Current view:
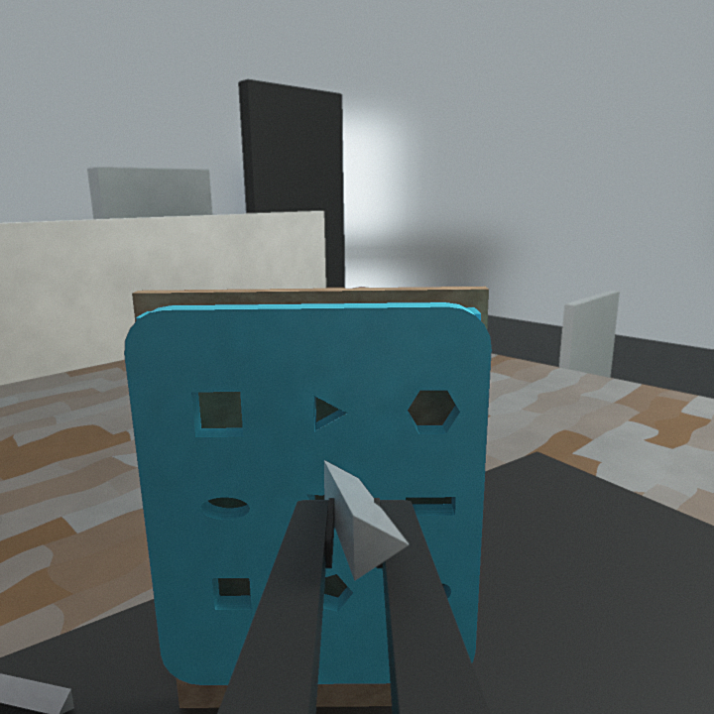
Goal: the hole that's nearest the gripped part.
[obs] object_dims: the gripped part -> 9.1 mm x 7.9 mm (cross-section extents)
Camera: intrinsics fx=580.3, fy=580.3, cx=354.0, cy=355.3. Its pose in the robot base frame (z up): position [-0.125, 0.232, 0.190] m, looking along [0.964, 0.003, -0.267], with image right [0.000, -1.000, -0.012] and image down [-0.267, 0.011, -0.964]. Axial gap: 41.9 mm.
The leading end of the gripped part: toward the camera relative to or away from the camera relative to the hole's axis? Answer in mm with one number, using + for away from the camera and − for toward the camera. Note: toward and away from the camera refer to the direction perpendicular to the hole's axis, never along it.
-0.6
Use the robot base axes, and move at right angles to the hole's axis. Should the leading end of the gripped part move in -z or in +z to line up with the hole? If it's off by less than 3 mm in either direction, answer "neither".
neither
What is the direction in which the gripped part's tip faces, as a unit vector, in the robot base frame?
[0.95, 0.13, -0.29]
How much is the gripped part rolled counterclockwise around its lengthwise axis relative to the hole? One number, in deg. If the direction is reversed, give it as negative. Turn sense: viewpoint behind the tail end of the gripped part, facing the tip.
-1
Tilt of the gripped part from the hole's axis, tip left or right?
Left
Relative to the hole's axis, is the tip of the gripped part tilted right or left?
Left
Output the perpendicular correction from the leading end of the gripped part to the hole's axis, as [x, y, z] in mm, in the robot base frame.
[0.0, 4.4, 0.0]
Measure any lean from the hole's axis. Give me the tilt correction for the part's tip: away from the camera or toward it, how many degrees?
Toward the camera, 18°
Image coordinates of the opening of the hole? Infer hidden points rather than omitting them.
(325, 413)
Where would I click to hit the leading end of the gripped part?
(335, 479)
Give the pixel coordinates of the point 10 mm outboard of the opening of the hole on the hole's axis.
(323, 426)
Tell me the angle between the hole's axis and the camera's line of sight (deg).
21
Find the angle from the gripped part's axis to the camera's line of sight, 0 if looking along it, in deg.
12
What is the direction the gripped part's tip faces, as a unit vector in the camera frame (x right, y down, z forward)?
[-0.13, 0.03, 0.99]
